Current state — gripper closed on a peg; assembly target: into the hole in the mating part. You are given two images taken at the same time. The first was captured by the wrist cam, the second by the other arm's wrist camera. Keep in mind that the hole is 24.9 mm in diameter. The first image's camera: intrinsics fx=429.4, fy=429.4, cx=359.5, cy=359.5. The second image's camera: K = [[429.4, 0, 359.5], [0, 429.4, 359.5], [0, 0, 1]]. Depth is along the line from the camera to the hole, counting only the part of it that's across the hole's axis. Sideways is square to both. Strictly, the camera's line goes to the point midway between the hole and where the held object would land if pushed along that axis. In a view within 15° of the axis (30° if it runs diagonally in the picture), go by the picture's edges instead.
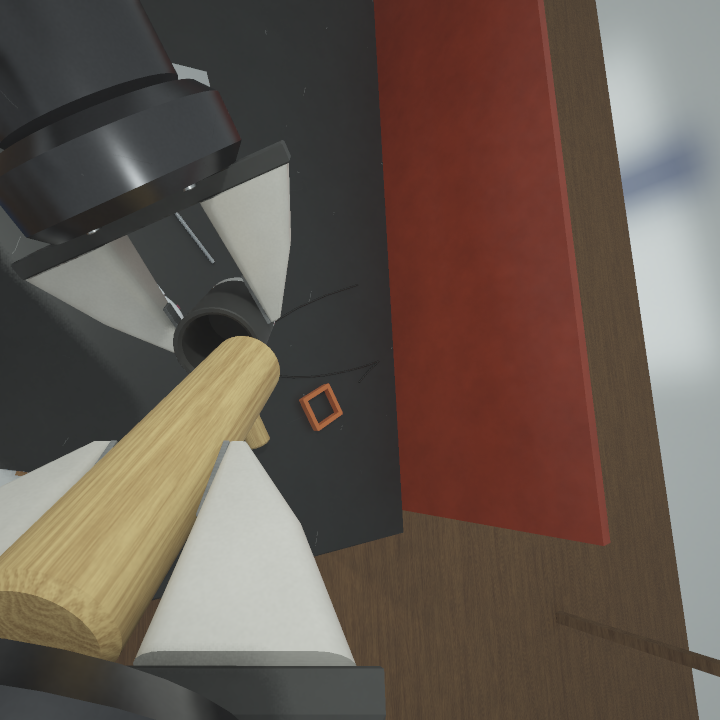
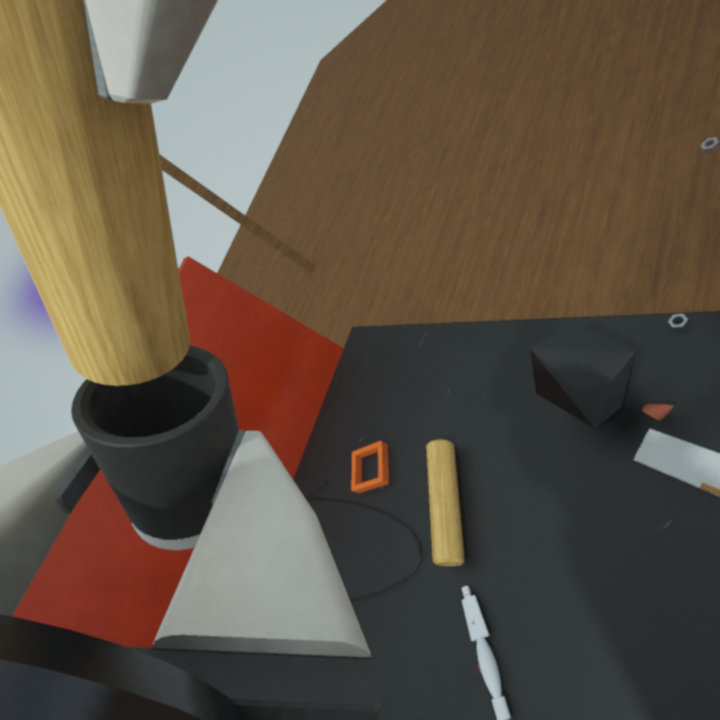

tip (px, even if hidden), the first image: x=248, y=365
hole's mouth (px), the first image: x=217, y=348
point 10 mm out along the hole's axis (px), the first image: x=209, y=360
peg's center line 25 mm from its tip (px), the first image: x=221, y=399
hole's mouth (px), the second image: x=153, y=387
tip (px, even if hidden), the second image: x=133, y=350
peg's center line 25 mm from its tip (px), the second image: x=105, y=253
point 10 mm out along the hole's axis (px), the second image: x=139, y=350
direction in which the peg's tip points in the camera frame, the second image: [-0.16, 0.70, 0.70]
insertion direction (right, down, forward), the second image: [-0.05, 0.76, 0.65]
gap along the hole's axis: 1.7 mm
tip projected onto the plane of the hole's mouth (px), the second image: x=136, y=356
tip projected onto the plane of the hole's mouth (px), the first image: x=249, y=363
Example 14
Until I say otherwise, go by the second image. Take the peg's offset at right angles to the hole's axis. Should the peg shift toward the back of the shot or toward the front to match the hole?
Toward the front
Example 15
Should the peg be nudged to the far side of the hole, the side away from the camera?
No
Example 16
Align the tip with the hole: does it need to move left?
no
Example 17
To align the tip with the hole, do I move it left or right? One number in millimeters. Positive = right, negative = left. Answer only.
1.0
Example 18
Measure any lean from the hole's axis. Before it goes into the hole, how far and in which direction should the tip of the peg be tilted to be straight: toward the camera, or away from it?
7° toward the camera
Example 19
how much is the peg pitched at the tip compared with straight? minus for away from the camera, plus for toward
-7°
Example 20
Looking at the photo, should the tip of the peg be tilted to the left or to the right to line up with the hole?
To the right.
